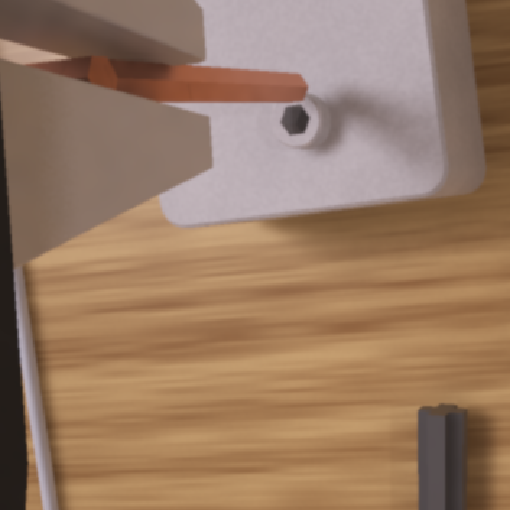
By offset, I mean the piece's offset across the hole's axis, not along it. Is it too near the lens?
Yes

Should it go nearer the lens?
No

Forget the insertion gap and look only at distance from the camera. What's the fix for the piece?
Move it away from the camera.

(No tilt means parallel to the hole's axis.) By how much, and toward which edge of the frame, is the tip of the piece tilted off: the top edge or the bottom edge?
4° toward the top edge

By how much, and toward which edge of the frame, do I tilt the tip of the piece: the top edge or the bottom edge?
4° toward the bottom edge

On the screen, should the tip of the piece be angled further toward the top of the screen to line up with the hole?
No

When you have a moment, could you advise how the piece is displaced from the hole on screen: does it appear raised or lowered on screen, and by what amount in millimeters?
Raised, 5 mm

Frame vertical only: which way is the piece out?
Toward the top

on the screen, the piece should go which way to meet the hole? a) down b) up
a
